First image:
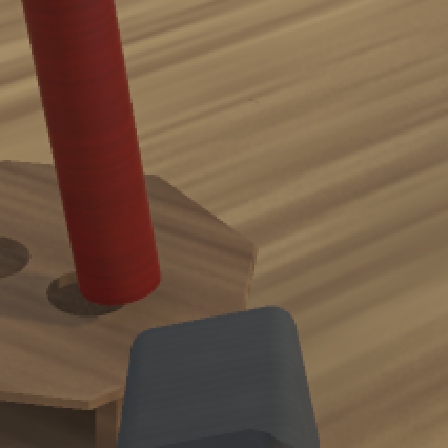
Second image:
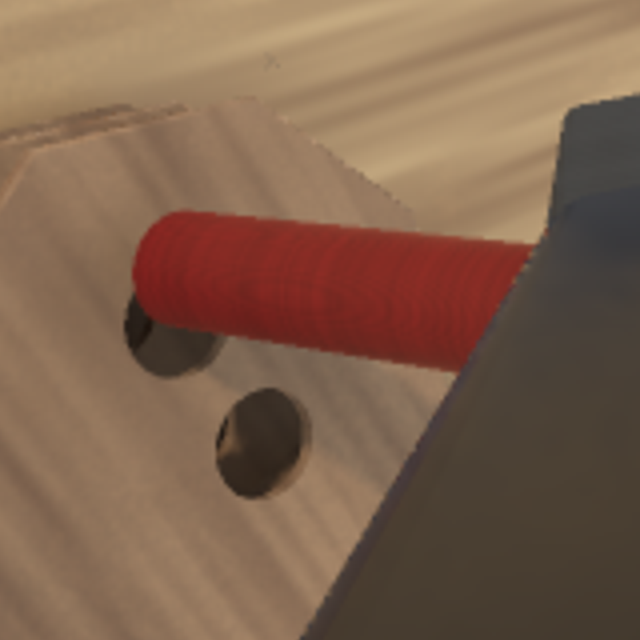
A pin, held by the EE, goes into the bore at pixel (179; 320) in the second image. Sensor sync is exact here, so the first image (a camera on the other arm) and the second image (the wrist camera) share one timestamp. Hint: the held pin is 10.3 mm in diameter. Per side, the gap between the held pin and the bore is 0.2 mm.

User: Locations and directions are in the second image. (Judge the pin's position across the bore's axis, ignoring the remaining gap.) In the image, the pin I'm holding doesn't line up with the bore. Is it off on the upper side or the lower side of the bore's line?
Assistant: upper
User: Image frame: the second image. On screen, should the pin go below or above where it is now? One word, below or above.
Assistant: below
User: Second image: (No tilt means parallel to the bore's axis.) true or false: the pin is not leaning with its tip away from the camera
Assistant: true
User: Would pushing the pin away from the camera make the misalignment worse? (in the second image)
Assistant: No
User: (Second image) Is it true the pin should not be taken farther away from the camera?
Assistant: No
